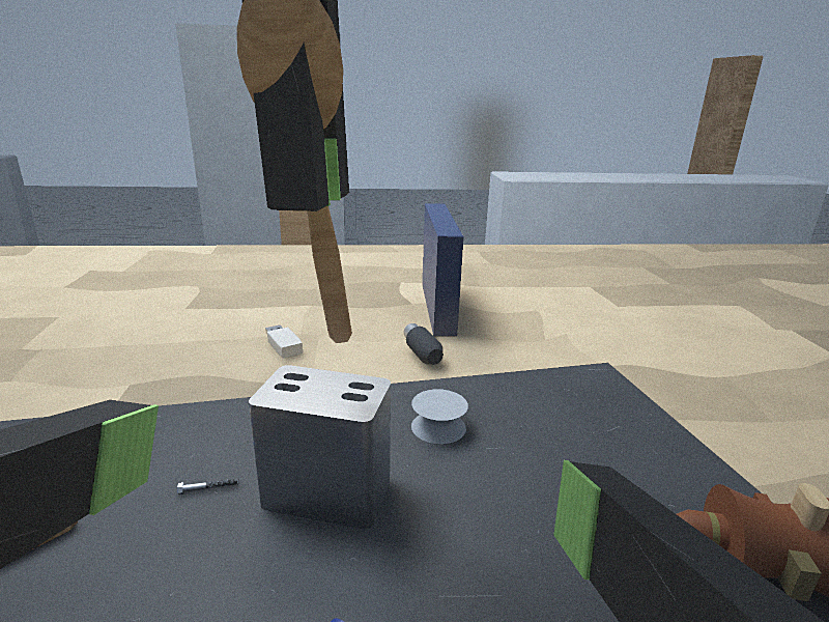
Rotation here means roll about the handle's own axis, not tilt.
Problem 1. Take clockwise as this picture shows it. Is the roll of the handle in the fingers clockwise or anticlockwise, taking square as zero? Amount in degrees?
Anticlockwise, 21.0 degrees

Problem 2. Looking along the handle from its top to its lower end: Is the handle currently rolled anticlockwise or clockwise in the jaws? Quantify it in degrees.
Anticlockwise, 21.0 degrees

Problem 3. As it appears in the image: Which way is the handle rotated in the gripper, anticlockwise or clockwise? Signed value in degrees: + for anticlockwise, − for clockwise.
+21.0

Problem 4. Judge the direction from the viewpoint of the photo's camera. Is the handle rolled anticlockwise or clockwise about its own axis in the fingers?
Anticlockwise
